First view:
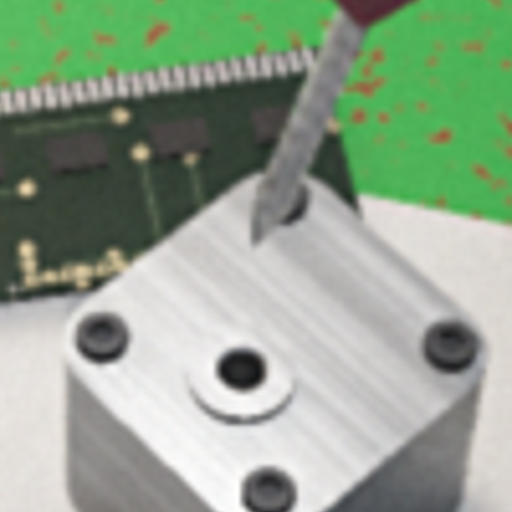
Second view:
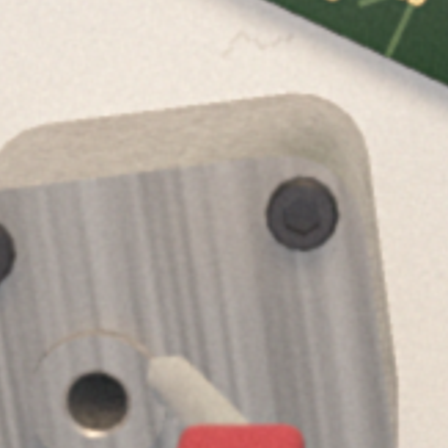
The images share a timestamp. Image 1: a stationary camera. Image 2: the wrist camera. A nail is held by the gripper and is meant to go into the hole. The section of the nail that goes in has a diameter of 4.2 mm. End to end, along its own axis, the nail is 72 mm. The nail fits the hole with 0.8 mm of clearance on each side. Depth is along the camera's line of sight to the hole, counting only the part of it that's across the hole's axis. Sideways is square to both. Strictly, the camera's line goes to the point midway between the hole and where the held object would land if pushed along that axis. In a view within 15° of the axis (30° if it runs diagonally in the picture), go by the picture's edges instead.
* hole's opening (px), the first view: (242, 369)
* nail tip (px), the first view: (253, 246)
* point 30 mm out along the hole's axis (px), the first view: (251, 229)
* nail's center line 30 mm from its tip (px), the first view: (335, 60)
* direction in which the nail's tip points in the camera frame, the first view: [-0.25, 0.69, 0.68]
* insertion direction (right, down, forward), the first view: [0.02, 0.55, 0.84]
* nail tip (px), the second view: (153, 361)
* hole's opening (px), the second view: (96, 403)
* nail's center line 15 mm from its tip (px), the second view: (198, 408)
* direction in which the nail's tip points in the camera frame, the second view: [-0.34, -0.23, 0.91]
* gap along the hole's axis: 12 mm
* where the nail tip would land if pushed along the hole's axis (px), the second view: (166, 325)
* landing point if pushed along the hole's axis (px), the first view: (249, 299)
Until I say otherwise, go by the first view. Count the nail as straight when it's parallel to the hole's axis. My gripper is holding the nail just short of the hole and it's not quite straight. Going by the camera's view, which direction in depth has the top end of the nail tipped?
Away from the camera
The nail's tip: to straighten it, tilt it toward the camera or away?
Away, by 13°.
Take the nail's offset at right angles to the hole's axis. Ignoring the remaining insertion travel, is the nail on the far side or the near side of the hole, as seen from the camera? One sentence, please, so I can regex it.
It is on the far side.
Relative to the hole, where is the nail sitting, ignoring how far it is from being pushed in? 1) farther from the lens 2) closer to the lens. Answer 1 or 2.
1
